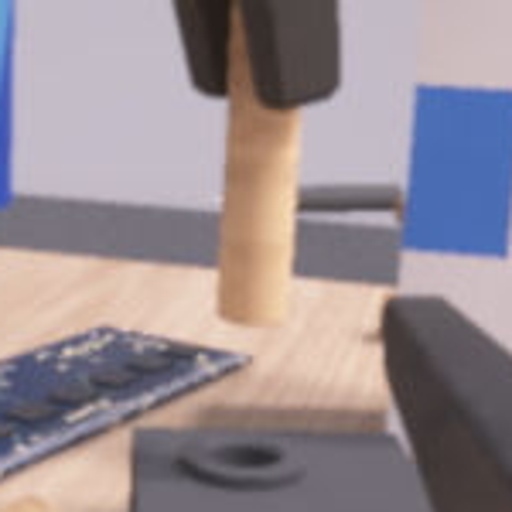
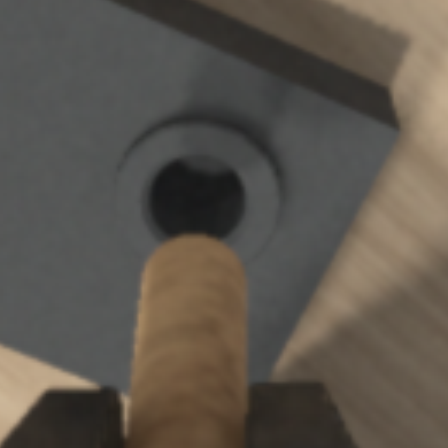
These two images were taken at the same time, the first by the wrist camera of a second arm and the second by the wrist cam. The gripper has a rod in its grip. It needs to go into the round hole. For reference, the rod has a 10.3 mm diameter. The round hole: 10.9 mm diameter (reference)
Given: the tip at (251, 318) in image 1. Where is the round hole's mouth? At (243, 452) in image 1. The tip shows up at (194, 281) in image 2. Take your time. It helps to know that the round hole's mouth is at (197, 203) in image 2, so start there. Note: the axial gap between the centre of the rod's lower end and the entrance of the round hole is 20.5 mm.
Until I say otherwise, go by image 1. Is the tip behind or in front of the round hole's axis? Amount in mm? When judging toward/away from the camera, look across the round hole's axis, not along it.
Behind, 0.1 mm
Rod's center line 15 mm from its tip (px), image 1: (257, 216)
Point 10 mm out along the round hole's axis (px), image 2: (195, 239)
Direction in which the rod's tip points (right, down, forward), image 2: [0.02, -0.45, 0.89]
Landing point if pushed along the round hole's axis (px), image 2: (198, 203)
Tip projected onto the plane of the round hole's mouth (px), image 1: (243, 452)
